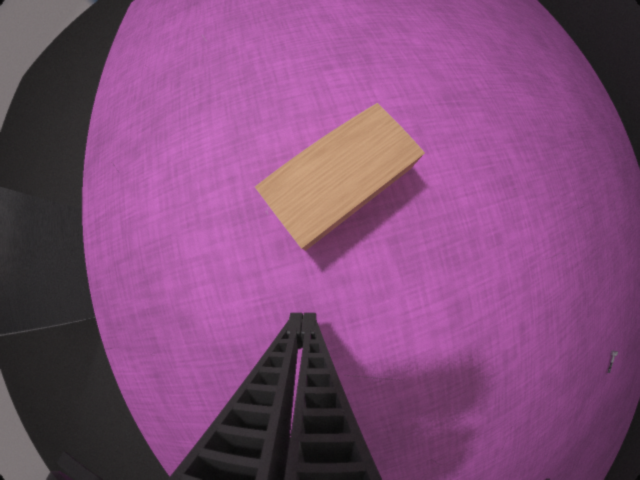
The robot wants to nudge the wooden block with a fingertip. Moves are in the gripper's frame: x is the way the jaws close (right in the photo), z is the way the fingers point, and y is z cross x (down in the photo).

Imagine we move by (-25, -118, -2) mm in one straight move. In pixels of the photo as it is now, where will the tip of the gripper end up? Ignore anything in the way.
(226, 41)

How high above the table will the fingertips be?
65 mm

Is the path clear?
Yes

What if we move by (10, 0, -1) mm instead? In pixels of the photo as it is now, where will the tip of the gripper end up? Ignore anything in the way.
(326, 321)
